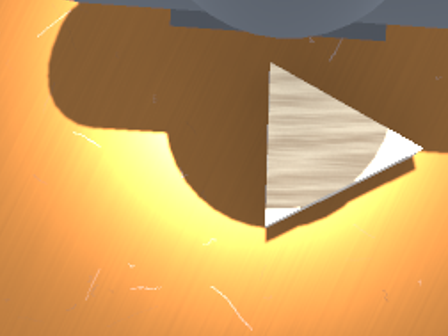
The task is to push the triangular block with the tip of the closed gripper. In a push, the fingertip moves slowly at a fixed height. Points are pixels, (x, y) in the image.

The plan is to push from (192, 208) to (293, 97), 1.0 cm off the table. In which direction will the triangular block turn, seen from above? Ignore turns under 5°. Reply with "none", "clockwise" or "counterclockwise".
clockwise
